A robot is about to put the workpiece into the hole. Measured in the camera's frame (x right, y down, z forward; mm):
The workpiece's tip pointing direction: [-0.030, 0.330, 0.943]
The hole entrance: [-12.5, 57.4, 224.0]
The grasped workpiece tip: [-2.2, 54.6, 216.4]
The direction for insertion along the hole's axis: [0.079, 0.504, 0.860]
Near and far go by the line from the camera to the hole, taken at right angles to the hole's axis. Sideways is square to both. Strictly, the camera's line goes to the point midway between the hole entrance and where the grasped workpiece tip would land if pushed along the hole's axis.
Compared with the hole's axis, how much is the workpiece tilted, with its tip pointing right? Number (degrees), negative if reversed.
-2
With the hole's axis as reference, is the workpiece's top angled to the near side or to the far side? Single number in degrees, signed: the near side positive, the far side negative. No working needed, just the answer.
13
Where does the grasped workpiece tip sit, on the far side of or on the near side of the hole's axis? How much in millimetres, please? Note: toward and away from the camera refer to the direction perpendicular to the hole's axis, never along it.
5.3 mm to the near side
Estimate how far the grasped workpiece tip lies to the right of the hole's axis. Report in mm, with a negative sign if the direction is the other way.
9.6
